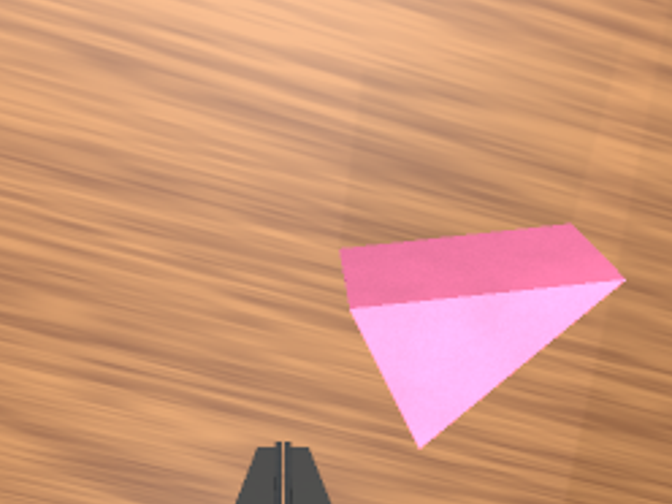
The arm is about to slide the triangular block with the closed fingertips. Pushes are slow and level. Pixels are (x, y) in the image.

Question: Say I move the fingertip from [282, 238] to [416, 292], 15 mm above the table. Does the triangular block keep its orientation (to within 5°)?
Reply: Yes.
